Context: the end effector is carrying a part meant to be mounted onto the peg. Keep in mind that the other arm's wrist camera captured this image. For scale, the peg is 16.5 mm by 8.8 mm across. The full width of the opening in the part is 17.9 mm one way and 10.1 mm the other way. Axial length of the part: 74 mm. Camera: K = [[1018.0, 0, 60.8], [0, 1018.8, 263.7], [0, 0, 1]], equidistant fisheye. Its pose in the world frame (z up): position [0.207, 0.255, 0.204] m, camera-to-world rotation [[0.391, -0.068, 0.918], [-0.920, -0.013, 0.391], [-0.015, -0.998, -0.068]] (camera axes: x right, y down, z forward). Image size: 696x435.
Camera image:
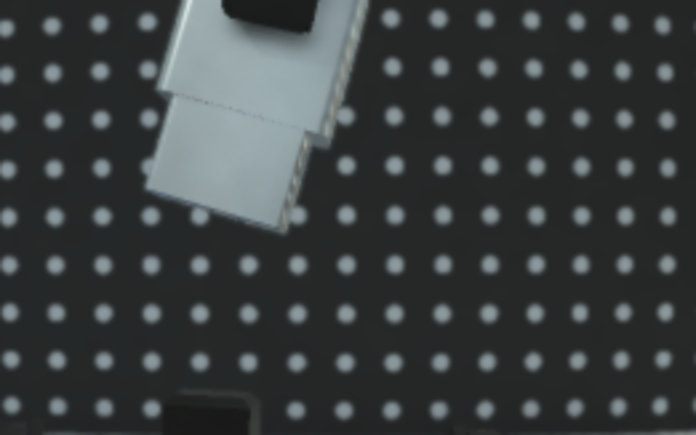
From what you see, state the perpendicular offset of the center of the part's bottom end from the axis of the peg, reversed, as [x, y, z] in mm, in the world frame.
[2.3, 1.6, 0.0]
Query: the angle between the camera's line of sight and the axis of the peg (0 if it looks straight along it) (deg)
79°
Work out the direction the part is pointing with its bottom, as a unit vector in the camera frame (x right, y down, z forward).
[-0.29, 0.96, 0.06]
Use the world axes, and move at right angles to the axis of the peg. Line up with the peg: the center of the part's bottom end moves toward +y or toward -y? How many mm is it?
+y, 1.6 mm
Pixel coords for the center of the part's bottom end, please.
(217, 212)
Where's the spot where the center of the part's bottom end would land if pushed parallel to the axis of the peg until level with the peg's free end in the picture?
(217, 395)
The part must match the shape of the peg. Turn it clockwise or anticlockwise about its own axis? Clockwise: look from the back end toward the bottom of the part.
Clockwise
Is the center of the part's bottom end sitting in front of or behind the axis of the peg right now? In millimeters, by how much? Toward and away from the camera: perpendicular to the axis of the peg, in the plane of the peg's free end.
Can't tell exactly from this view: somewhere between 12.0 mm in front and 0.0 mm. A closer look or another angle would help.
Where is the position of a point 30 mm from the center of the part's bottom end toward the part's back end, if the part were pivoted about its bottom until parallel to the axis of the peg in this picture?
(214, 47)
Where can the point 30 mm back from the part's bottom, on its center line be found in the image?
(263, 55)
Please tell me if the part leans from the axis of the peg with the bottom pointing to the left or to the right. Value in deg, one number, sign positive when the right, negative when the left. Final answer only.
-17
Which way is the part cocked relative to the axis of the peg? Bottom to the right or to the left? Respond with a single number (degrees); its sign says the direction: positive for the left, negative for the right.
+17
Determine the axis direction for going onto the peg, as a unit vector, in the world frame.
[0.00, 0.00, -1.00]
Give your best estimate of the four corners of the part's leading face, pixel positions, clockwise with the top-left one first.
(142, 188), (281, 230), (285, 235), (159, 196)
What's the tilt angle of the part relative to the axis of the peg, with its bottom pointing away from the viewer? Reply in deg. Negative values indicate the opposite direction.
-3
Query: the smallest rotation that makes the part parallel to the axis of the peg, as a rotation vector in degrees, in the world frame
[-16, -7, 0]
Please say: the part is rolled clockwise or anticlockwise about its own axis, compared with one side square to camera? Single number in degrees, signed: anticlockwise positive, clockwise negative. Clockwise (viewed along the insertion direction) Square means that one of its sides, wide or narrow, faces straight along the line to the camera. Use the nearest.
-7
